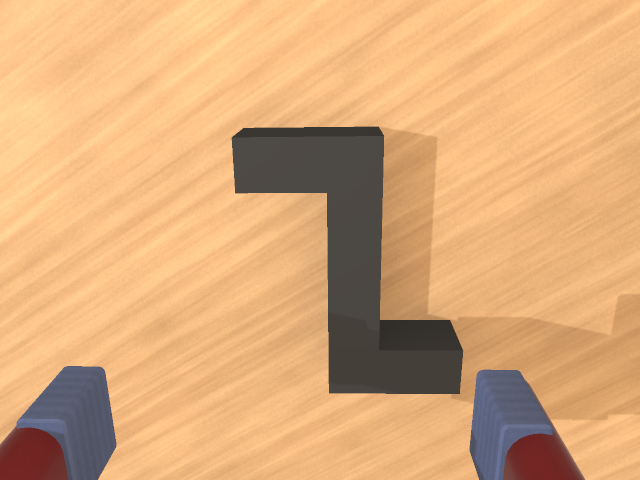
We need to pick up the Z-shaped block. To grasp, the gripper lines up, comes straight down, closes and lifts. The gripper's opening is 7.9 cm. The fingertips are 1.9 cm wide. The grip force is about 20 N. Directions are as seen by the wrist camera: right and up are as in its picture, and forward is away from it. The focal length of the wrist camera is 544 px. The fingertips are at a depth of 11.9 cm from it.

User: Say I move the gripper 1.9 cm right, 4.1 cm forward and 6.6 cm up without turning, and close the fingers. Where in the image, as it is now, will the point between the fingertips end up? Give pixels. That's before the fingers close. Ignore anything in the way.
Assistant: (362, 140)

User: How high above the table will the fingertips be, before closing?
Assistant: 0.8 cm

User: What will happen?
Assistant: It's held firmly, and lifts cleanly.
